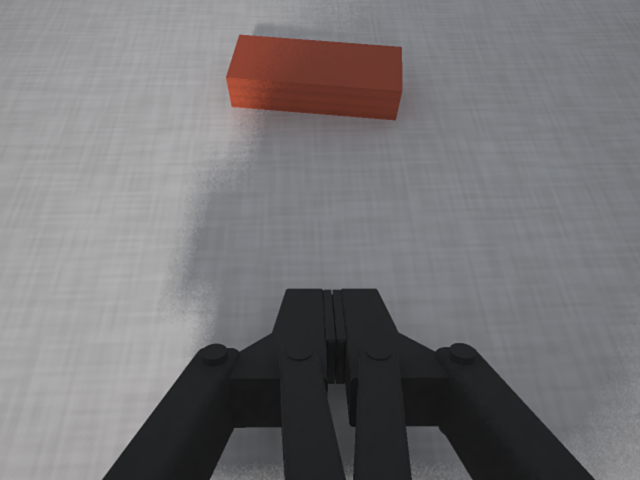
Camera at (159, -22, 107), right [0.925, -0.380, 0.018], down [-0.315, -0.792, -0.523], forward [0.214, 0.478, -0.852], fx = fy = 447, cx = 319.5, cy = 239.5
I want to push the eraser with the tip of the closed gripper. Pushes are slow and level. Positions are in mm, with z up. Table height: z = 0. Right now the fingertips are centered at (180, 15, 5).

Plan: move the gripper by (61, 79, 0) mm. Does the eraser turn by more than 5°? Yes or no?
Yes
